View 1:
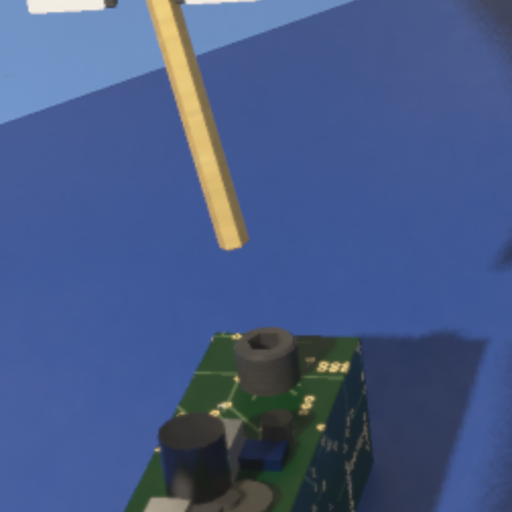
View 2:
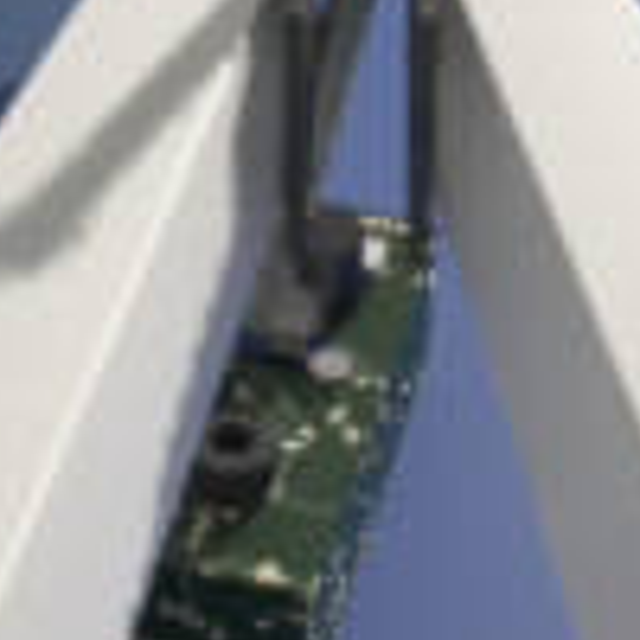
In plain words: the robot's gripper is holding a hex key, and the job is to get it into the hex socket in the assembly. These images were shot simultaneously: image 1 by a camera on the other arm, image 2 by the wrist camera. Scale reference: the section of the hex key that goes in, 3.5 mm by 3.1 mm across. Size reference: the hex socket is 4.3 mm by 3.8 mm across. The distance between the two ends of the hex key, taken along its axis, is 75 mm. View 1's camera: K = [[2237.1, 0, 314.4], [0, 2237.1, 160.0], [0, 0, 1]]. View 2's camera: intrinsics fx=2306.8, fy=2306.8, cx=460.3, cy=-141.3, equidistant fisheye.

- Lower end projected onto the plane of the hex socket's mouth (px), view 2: (256, 436)
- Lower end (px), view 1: (235, 245)
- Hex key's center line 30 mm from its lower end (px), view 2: (334, 53)

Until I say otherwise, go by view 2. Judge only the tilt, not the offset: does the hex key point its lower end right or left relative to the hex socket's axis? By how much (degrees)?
Left, 9°

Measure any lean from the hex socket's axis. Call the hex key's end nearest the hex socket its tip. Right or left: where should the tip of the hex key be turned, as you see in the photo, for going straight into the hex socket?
right
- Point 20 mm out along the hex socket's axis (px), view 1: (245, 189)
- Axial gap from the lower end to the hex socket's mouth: 13.3 mm
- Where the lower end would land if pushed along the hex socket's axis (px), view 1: (248, 344)
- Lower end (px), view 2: (259, 319)

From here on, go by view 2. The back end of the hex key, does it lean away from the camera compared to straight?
No

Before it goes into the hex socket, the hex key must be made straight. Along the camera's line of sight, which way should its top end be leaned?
Away from the camera

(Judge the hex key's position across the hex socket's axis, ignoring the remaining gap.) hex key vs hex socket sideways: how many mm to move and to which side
2.0 mm, left
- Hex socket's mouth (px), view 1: (264, 341)
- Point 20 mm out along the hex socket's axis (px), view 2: (235, 259)

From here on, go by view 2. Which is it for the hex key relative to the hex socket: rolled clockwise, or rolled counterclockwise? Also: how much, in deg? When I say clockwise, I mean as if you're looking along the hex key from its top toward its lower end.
Hard to tell from this view: somewhere between 2° clockwise and 29° counterclockwise. I'd look again from closer, or from another side.
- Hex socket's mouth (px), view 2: (232, 439)
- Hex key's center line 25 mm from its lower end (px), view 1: (174, 41)

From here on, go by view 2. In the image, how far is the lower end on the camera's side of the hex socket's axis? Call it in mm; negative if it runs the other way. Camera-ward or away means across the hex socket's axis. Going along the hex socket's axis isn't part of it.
-0.4

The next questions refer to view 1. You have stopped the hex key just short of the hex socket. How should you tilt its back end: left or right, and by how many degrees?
Right, 9°

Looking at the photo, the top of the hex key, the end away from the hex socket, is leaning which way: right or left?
left
